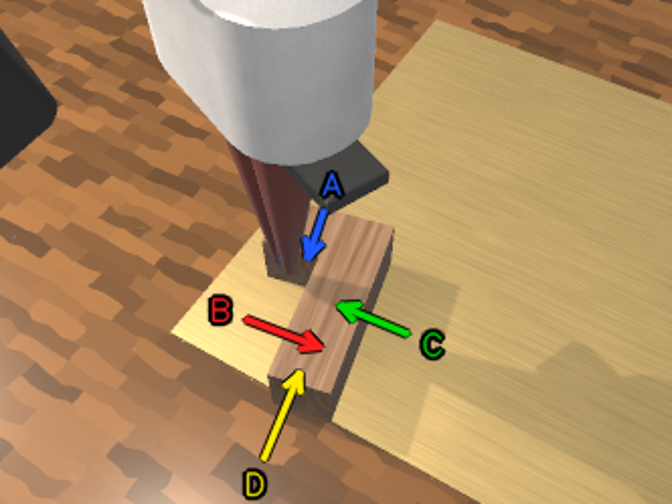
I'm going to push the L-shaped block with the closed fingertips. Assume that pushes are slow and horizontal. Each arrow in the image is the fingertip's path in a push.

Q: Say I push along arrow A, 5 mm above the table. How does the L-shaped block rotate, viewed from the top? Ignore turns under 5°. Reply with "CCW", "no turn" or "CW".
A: CCW
